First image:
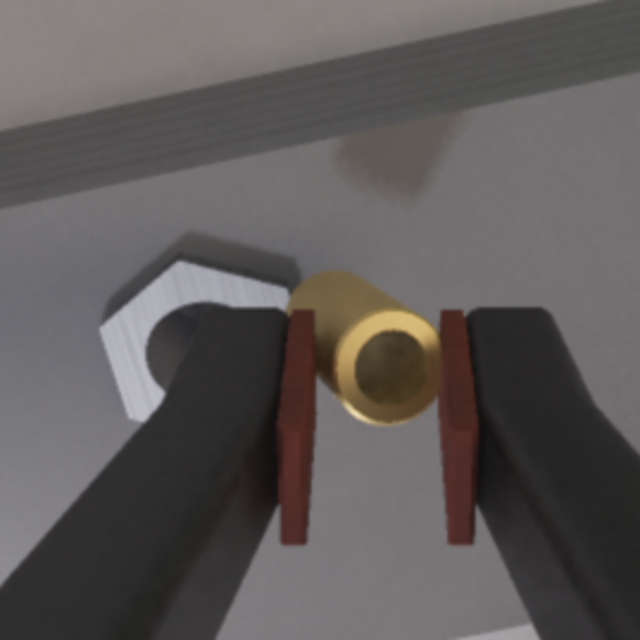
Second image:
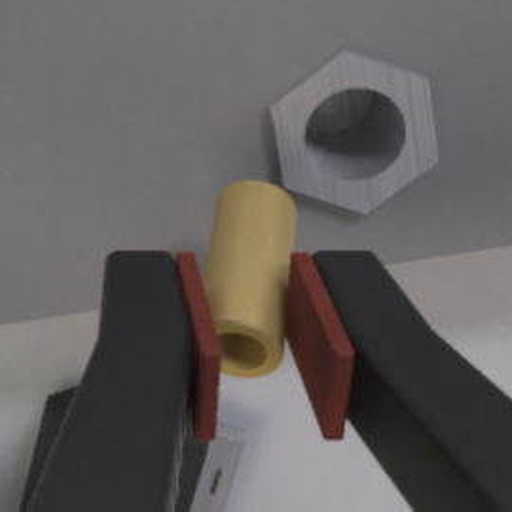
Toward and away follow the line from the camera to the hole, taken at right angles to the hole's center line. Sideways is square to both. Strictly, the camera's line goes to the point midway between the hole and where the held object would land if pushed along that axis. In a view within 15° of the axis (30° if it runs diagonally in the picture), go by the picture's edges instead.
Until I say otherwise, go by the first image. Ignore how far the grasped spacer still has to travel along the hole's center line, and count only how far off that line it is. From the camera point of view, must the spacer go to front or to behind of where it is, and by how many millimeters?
To behind, 9.5 mm
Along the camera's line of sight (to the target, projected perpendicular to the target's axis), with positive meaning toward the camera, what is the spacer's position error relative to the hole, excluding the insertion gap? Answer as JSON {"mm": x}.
{"mm": 9.5}
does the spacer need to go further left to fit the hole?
yes
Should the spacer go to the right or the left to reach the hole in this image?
The left
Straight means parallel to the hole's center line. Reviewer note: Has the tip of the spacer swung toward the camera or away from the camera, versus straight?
The tip has swung 22° away from the camera.
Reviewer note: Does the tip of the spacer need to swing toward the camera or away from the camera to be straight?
The tip needs to swing 22° toward the camera.
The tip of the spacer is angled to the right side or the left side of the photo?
It is angled to the left side.
